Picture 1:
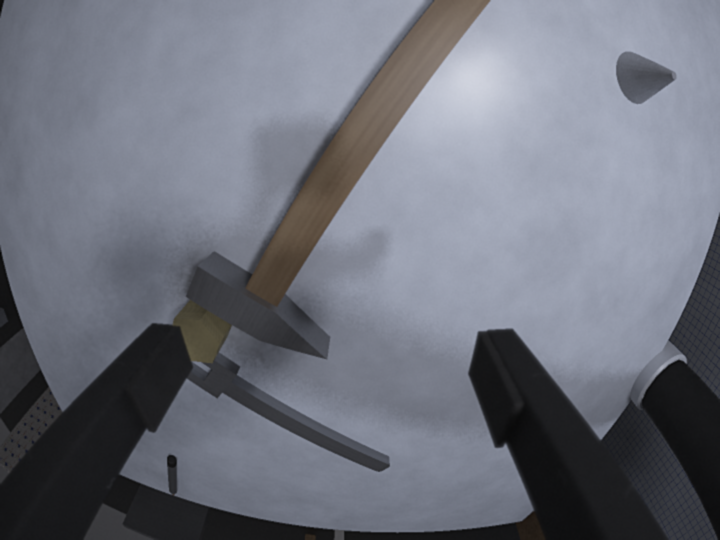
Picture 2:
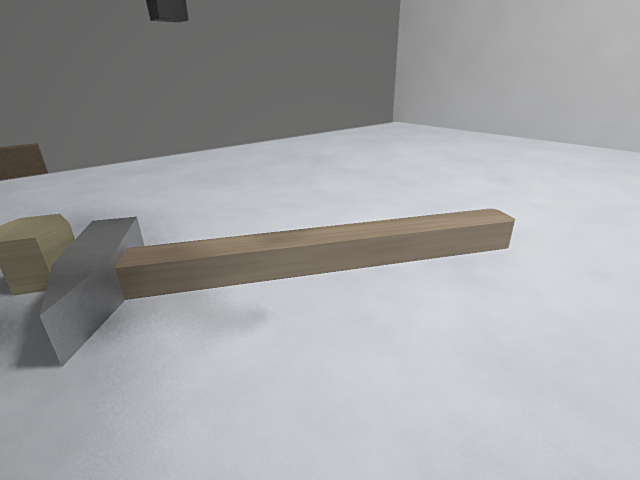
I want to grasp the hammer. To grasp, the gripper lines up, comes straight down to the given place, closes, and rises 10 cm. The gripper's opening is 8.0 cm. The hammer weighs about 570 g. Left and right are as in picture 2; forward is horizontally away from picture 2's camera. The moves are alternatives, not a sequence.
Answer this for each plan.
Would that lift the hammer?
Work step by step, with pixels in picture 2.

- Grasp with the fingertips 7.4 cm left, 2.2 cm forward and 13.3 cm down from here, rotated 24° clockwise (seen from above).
Open fingertips: (142, 240) and (138, 299)
Their height above the table: 0.5 cm
Way in: clear.
The fingers overlap it by 2.2 cm from their tips.
Width at the pads: 6.2 cm
Once gripped, the pads press on it about 10° from head-on.
Weight: about 570 g
Center of mass: (134, 265), 1.5 cm horizontally from the middle of where it's gripped
The pads can hold that.
Answer: Yes

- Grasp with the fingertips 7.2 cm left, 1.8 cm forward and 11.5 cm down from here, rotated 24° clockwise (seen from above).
Open fingertips: (137, 219) and (131, 274)
Their height above the table: 2.3 cm
Way in: clear.
The fingers overlap it by 0.4 cm from their tips.
They meet a corner or a slope.
That's too steep for friction to hold.
Answer: No

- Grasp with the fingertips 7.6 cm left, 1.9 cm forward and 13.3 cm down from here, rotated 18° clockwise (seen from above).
Open fingertips: (131, 244) and (140, 301)
Their height above the table: 0.5 cm
Way in: clear.
The fingers overlap it by 2.2 cm from their tips.
Width at the pads: 6.4 cm
Once gripped, the pads press on it about 15° from head-on.
Weight: about 570 g
Center of mass: (134, 265), 1.6 cm horizontally from the middle of where it's gripped
The pads can hold that.
Answer: Yes
